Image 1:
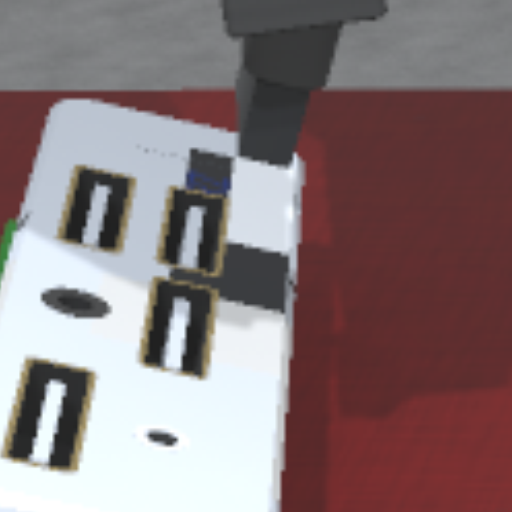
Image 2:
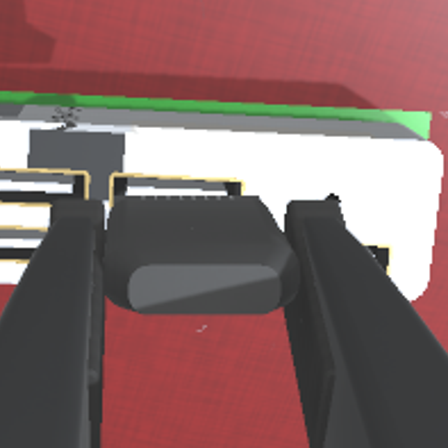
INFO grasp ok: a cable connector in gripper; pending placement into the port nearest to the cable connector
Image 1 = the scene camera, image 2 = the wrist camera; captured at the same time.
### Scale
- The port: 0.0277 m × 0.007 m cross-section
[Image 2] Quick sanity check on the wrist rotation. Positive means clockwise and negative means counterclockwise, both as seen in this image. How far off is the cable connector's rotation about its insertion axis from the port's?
-3°
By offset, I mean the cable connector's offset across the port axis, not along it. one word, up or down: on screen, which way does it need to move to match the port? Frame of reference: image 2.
down
